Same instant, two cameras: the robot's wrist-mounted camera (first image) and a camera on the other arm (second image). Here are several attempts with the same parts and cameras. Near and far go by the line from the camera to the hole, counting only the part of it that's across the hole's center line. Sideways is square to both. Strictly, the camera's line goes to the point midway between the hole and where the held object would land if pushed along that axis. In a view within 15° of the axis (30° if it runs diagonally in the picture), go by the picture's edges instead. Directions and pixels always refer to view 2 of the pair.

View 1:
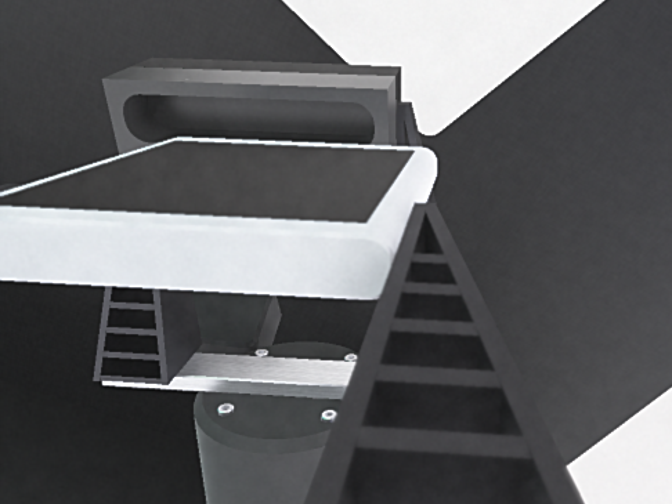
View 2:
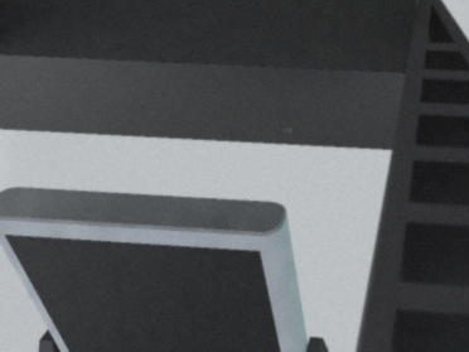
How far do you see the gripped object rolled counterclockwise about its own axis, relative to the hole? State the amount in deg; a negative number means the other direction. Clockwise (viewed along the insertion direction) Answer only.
0
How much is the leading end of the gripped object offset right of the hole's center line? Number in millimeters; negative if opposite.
-19
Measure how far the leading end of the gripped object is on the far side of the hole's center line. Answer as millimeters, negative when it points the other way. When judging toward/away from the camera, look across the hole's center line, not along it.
+9
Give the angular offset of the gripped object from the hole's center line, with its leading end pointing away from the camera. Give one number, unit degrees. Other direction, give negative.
-8
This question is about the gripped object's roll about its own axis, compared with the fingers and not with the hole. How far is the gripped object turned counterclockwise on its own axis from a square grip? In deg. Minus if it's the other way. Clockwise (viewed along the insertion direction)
0
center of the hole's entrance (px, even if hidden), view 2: [221, 111]

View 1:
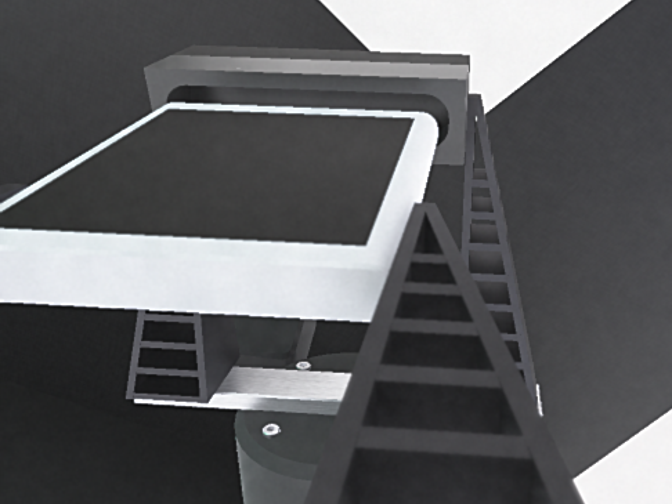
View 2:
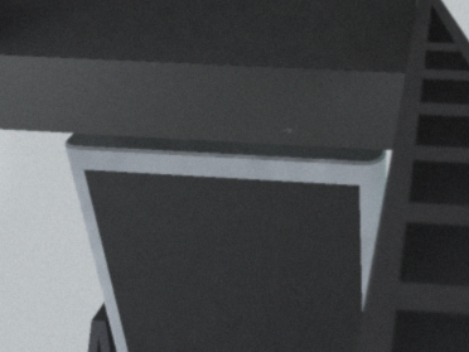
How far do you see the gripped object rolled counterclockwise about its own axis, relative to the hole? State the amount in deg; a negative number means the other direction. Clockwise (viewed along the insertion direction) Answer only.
0
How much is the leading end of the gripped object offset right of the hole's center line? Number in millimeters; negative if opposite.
0
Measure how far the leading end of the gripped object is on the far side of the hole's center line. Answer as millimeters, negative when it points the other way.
0
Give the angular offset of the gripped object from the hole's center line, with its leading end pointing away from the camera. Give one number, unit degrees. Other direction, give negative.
0
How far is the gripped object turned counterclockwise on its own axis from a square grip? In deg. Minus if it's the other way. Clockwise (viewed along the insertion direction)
0
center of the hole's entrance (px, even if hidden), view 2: [221, 111]

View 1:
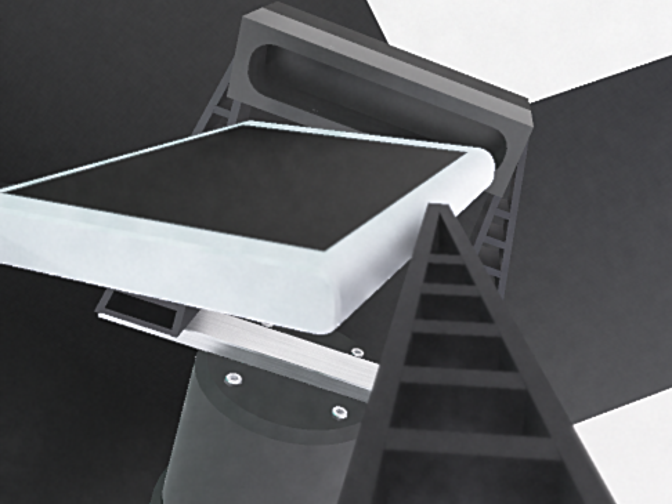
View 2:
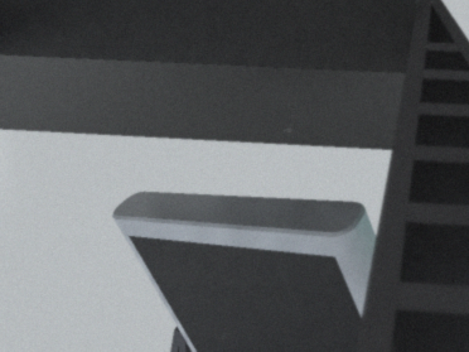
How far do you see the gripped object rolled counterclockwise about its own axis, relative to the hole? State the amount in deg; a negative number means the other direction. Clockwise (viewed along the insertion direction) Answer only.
+19
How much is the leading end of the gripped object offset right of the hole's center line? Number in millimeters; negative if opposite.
-2
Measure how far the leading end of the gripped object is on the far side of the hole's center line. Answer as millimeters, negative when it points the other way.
-4
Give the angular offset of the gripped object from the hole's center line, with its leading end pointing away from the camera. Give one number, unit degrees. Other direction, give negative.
+6
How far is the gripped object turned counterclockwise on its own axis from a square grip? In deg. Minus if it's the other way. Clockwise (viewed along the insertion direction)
-1
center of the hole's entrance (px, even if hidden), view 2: [221, 111]

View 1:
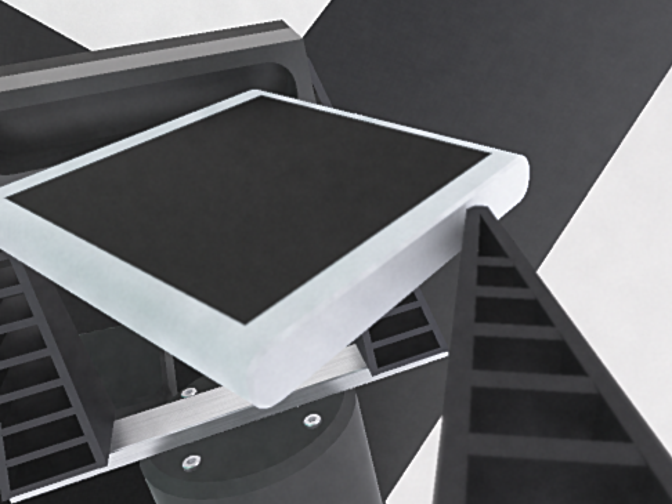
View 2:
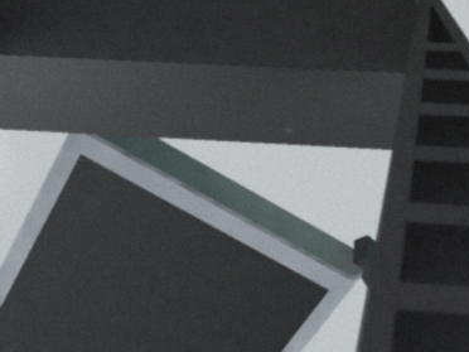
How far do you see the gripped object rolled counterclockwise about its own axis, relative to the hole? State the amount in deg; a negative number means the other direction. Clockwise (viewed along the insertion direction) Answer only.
-1
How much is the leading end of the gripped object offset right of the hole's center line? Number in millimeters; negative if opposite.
0
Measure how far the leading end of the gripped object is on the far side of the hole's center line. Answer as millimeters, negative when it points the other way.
-3
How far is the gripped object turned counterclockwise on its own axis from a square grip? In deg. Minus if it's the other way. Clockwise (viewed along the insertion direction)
+6
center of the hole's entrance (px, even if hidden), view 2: [221, 111]

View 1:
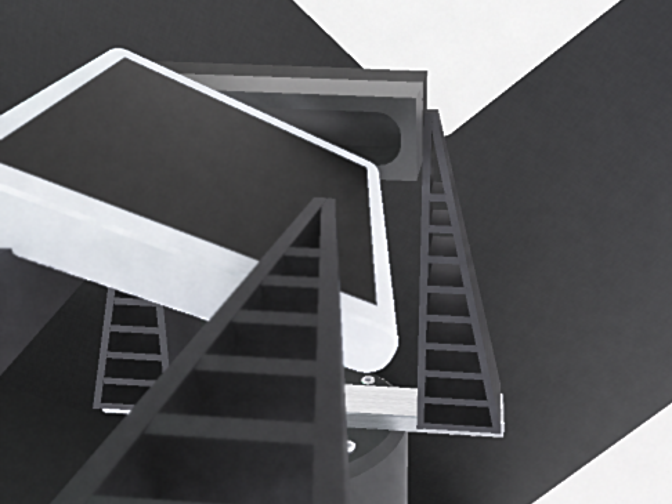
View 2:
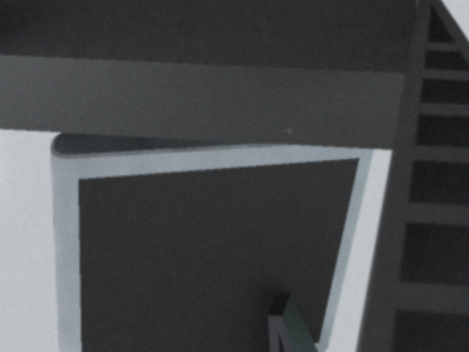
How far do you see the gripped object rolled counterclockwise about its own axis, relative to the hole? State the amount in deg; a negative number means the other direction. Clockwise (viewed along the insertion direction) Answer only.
-28
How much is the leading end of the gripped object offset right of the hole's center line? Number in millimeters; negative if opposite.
+2
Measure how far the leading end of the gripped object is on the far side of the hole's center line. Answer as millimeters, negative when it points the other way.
+4
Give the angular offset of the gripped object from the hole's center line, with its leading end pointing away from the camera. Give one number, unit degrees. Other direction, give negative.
-5
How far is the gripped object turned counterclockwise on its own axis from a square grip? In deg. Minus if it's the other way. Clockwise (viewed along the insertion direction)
-28
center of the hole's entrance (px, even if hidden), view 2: [221, 111]

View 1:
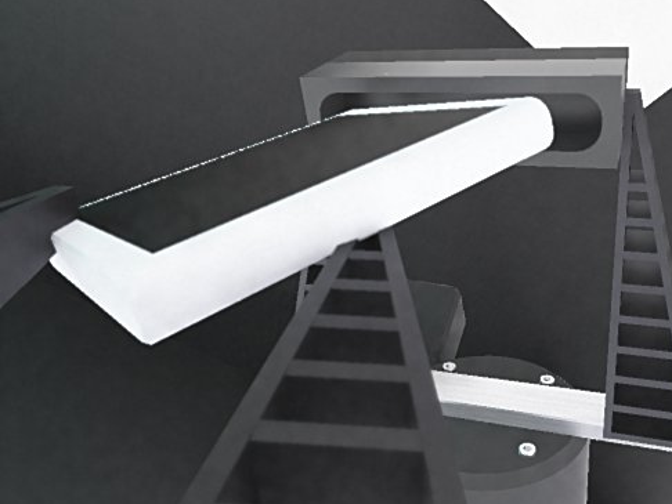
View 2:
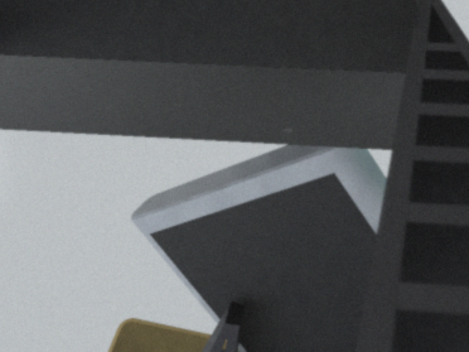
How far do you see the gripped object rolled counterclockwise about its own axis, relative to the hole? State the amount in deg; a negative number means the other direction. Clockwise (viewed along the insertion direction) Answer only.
+12
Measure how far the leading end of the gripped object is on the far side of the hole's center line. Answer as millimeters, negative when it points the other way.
+5
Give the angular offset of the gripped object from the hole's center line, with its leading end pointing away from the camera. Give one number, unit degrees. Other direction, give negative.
+15
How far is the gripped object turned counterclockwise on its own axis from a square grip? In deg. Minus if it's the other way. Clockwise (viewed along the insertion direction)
+21
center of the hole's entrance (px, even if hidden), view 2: [221, 111]
